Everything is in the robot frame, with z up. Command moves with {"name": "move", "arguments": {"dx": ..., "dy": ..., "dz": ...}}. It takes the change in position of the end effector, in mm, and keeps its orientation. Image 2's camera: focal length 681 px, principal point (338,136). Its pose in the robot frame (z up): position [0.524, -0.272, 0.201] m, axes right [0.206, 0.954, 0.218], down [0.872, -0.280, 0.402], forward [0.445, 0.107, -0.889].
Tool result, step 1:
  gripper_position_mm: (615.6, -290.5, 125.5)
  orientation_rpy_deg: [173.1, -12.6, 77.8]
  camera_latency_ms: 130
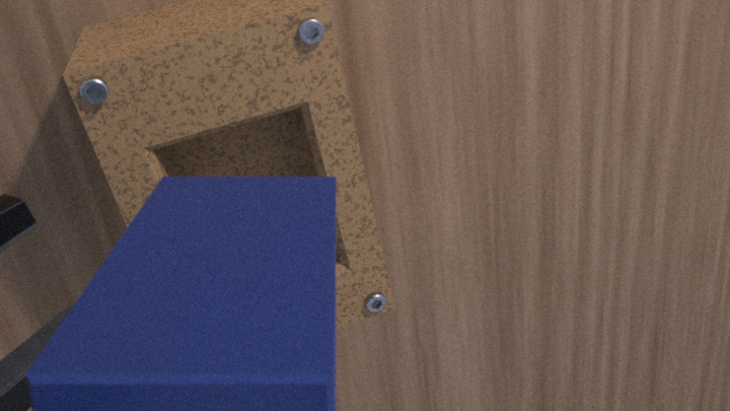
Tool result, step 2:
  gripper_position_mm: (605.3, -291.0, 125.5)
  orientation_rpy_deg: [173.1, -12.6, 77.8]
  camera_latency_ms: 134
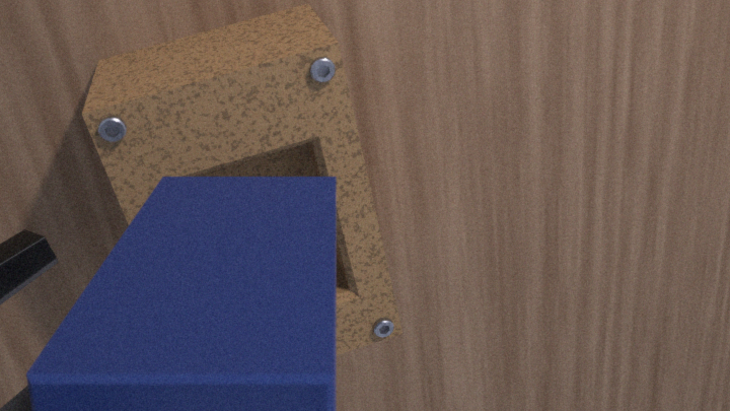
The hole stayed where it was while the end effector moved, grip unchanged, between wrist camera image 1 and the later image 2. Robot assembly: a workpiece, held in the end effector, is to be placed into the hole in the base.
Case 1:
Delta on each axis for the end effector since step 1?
(-10.3, -0.5, 0.0)
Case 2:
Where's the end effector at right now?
(605.3, -291.0, 125.5)
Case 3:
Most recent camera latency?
134 ms
